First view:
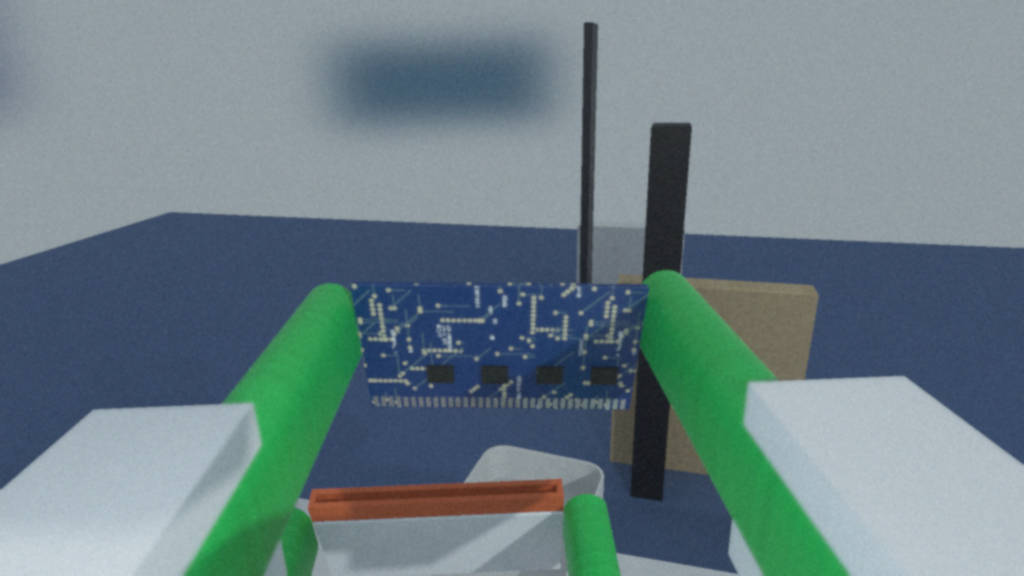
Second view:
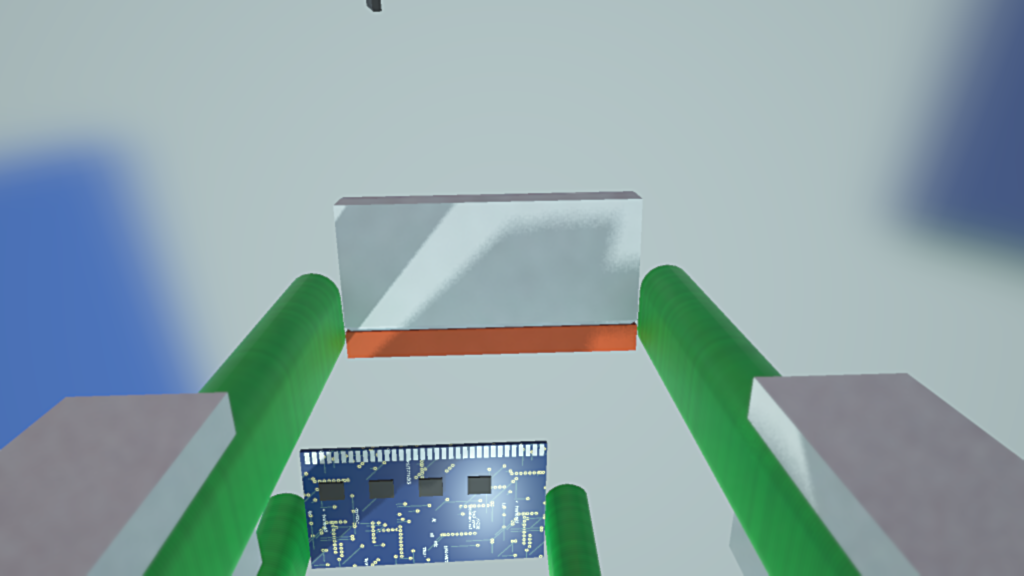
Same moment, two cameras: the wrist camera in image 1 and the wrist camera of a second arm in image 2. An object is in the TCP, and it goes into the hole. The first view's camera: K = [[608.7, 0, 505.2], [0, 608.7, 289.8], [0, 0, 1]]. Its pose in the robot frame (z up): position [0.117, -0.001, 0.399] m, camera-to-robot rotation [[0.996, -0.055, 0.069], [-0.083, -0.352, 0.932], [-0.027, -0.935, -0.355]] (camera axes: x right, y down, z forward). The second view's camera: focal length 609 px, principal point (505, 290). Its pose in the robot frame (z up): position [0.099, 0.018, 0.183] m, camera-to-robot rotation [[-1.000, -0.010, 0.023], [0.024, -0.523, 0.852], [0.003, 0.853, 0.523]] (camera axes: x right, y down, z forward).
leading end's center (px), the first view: (500, 406)
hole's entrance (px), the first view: (436, 493)
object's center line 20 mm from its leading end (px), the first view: (499, 349)
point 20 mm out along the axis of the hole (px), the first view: (429, 449)
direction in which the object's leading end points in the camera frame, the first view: [0.00, 0.82, 0.57]
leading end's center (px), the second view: (425, 445)
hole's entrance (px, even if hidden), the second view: (492, 349)
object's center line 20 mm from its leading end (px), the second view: (427, 505)
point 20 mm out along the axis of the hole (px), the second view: (494, 418)
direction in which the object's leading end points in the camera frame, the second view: [0.01, -0.95, -0.30]
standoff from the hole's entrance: 30.4 mm
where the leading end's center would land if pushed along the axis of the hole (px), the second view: (419, 345)
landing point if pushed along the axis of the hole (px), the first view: (503, 476)
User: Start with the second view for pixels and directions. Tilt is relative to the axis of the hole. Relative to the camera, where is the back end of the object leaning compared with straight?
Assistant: Away from the camera
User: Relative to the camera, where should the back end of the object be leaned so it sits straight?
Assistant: Toward the camera
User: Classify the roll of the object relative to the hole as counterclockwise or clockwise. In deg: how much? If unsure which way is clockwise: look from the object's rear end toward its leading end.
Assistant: 3 deg clockwise
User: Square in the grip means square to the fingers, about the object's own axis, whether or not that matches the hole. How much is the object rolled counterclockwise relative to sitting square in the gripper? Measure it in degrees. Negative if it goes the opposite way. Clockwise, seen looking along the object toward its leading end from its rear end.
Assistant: -3
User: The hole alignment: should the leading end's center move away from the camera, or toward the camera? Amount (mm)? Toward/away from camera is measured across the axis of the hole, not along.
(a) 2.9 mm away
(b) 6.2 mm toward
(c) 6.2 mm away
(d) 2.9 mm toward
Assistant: b
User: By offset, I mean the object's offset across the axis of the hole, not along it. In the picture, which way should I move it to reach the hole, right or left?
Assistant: right
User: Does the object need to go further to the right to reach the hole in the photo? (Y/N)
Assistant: Y
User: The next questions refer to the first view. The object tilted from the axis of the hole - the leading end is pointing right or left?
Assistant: left
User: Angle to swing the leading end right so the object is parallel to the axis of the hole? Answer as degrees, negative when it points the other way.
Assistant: +2
